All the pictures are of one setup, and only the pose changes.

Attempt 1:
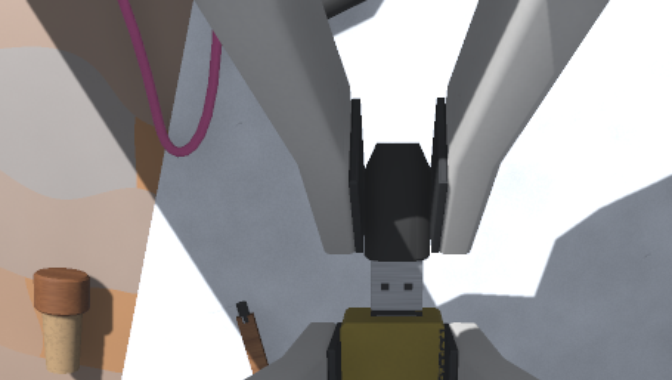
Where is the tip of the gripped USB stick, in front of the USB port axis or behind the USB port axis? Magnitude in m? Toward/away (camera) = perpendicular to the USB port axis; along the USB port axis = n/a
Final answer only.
0.0000 m
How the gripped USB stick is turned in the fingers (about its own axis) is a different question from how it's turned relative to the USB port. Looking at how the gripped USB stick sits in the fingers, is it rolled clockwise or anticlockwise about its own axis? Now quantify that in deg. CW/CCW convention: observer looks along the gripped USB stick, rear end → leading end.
0 deg
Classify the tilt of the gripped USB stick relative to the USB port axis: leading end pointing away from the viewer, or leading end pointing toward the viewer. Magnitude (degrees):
0 deg
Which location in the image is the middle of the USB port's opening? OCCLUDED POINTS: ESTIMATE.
[396, 313]
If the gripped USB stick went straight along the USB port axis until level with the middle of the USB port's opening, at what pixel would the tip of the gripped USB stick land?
[396, 313]
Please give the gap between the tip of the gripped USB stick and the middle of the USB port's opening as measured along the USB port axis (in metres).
0.0013 m

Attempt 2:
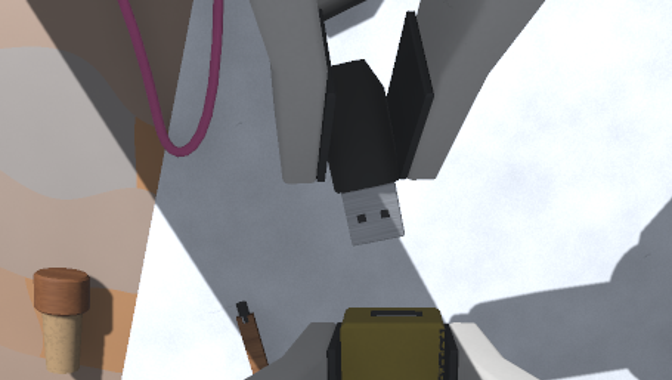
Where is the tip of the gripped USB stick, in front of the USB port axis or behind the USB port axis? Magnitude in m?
behind, 0.0001 m
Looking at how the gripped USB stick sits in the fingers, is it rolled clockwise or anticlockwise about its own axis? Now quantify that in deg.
clockwise, 16 deg
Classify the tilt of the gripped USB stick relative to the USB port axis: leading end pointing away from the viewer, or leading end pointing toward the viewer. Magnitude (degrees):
0 deg
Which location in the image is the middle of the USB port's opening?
[396, 313]
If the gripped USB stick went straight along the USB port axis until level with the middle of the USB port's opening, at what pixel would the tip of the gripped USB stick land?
[379, 313]
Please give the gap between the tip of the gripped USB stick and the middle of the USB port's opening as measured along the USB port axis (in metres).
0.0175 m

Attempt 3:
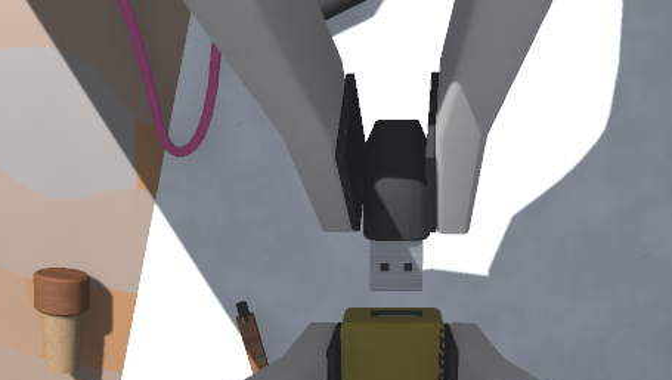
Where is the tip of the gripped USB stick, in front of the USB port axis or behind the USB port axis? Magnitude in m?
behind, 0.0001 m
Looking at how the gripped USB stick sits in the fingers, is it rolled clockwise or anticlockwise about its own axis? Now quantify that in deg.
anticlockwise, 6 deg
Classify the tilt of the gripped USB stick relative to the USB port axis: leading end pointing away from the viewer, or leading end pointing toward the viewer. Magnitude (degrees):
0 deg
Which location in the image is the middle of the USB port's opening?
[396, 313]
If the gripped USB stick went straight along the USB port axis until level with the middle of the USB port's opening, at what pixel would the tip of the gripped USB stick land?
[396, 313]
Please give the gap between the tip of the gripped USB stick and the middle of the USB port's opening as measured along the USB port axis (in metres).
0.0059 m

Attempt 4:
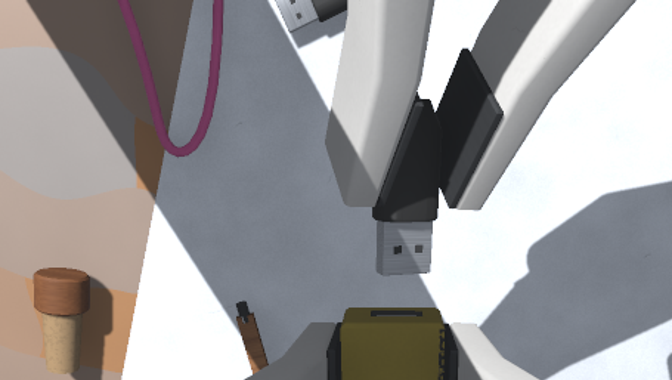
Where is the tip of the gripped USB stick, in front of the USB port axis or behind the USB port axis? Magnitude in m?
in front, 0.0008 m
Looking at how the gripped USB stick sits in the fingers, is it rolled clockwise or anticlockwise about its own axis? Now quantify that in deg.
0 deg
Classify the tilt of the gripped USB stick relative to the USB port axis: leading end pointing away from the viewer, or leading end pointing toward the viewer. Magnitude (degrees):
toward, 1 deg
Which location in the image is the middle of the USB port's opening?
[396, 313]
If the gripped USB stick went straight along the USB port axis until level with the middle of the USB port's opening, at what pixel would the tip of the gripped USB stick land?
[402, 314]
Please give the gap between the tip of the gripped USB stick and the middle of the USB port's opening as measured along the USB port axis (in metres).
0.0100 m

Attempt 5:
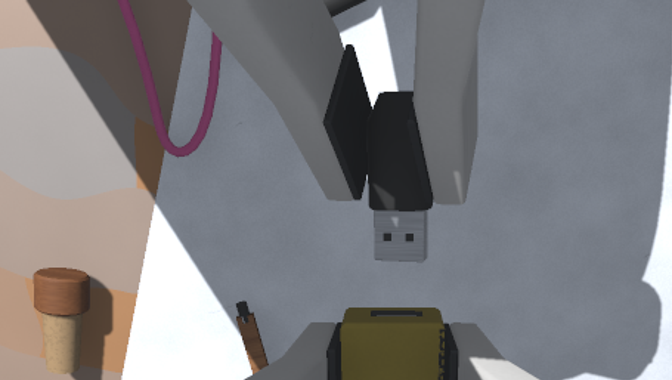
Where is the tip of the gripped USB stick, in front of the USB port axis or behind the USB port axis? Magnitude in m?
behind, 0.0058 m
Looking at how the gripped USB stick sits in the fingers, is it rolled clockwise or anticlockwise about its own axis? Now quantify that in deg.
0 deg
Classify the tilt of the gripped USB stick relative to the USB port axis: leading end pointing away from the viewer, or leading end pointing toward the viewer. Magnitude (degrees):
0 deg
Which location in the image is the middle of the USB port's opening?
[396, 313]
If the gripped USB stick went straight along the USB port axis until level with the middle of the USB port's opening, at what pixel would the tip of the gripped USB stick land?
[400, 307]
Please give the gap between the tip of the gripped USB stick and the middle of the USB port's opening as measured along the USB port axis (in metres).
0.0117 m
